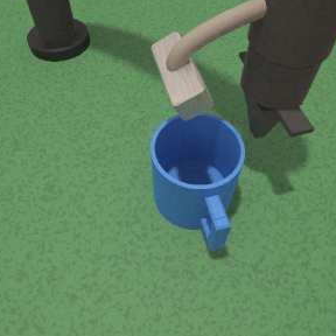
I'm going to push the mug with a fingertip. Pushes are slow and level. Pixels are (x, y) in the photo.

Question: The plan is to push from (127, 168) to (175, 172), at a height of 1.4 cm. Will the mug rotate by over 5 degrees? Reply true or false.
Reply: true
